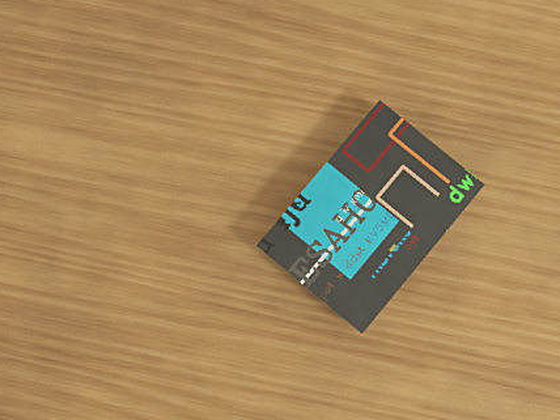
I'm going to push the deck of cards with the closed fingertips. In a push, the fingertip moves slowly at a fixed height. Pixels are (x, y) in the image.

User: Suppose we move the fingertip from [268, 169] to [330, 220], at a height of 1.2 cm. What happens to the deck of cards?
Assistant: It slides, and turns counterclockwise by about 20° (seen from above).
